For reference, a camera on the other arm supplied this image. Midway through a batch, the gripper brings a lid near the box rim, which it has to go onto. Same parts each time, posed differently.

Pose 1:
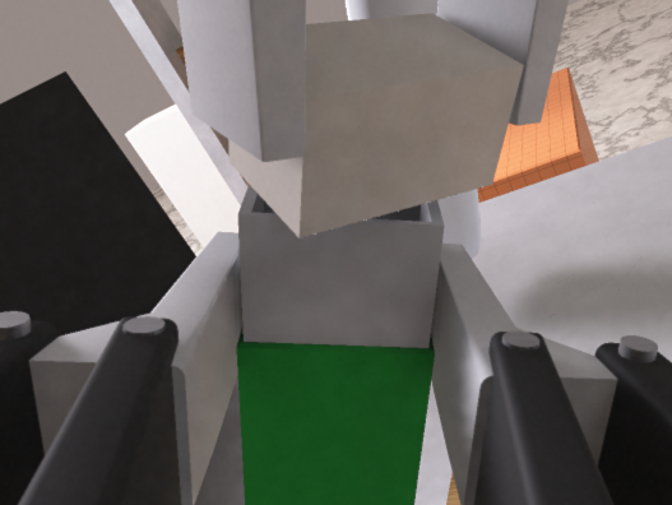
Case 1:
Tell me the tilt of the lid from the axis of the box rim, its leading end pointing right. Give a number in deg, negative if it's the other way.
-3

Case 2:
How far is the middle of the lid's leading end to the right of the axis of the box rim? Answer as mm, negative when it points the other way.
3.3

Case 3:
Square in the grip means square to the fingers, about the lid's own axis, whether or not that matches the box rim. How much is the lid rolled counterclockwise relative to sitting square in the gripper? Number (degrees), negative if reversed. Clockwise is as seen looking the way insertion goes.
0
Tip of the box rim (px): x=343, y=198
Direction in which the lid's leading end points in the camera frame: [-0.14, 0.75, 0.65]
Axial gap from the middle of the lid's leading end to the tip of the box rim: 5.2 mm

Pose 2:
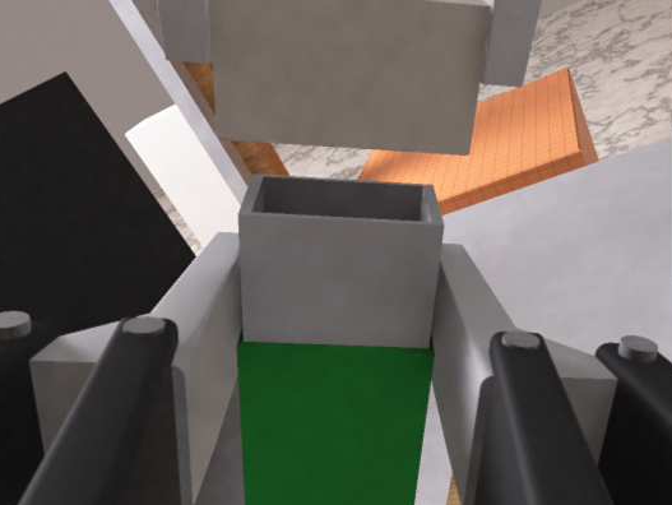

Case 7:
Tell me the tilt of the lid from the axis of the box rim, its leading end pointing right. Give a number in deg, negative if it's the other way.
0

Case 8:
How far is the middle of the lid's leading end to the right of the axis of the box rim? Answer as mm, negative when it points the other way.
0.0
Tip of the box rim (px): x=343, y=198
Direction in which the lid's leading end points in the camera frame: [-0.09, 0.85, 0.51]
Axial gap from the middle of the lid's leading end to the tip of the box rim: 12.1 mm

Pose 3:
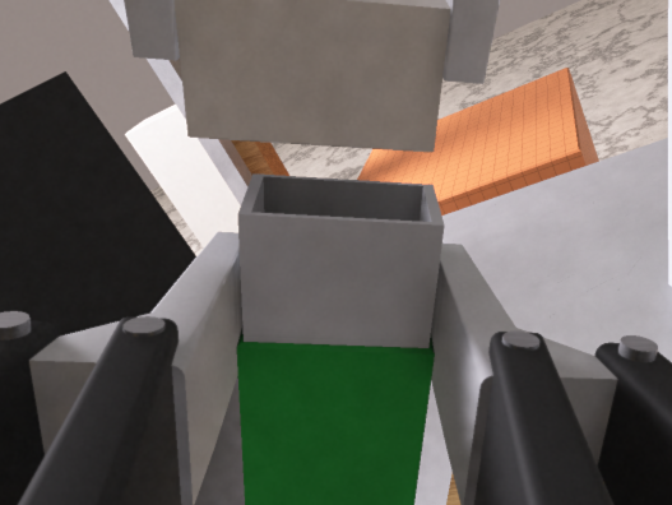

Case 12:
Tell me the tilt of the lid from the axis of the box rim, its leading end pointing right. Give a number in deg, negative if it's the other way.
0

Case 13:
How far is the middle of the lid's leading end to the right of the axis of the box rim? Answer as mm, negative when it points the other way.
-4.8
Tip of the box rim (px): x=343, y=198
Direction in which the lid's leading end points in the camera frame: [-0.09, 0.82, 0.56]
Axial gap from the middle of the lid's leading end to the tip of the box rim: 11.7 mm
